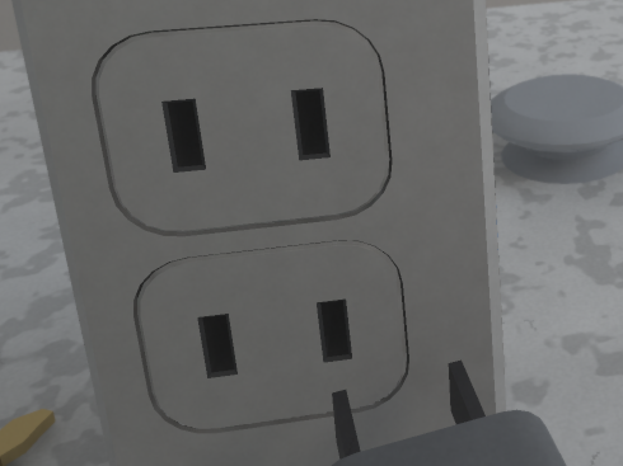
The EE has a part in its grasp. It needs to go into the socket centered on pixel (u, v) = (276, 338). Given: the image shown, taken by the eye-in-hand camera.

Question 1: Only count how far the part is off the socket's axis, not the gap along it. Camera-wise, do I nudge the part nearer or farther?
nearer

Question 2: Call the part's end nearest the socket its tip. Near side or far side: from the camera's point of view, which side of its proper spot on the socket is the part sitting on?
Far side

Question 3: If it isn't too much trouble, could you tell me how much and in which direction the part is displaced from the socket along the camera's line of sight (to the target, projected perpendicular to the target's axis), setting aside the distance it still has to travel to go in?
2.8 mm away from the camera

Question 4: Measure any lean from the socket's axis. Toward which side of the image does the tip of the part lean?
Left

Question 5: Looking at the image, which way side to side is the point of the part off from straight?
Left

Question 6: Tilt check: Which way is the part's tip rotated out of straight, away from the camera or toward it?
The tip is rotated 2° away from the camera.

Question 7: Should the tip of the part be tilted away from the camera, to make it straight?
No

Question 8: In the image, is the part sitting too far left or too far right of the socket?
Right

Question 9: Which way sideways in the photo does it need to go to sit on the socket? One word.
left
